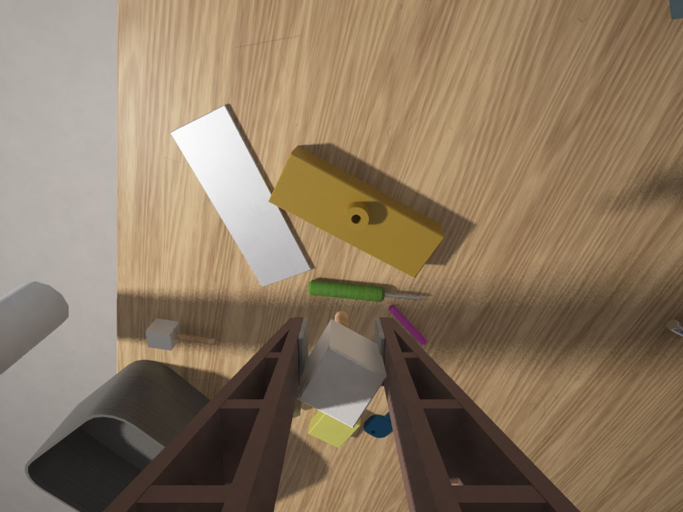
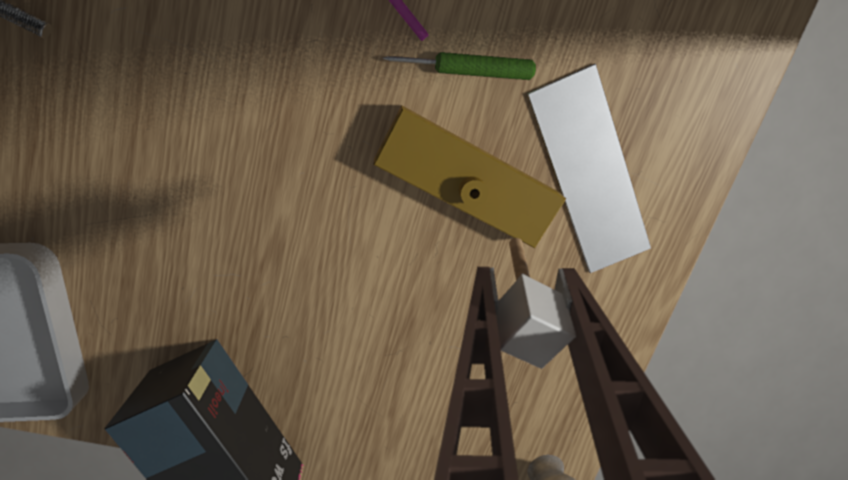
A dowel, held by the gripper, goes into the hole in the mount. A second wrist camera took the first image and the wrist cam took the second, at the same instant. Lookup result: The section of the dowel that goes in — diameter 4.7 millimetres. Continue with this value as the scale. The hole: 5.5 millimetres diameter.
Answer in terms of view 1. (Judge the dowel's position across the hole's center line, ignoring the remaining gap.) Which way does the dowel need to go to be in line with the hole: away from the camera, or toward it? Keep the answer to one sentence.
It needs to go toward the camera.

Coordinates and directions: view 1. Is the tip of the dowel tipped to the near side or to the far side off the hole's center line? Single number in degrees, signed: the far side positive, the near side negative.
16

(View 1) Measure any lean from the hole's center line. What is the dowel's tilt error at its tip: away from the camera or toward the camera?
The tip is off by 16° away from the camera.

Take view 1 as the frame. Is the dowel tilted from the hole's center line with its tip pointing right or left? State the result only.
Left

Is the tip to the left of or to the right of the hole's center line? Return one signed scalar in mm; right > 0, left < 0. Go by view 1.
-0.6
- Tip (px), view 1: [341, 317]
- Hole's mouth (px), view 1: [356, 219]
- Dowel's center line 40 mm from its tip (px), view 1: [341, 369]
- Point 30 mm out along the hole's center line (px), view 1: [353, 241]
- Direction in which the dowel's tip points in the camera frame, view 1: [0.00, -0.19, 0.98]
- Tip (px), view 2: [515, 243]
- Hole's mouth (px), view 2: [474, 193]
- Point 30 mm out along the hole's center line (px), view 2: [484, 209]
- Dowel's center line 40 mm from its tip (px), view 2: [531, 321]
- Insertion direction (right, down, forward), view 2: [-0.06, -0.32, 0.95]
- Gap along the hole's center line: 88.9 mm
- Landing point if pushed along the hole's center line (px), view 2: [476, 187]
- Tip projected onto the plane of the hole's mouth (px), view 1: [354, 224]

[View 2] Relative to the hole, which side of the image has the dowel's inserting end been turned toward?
Right

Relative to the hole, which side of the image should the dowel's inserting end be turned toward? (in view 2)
Left
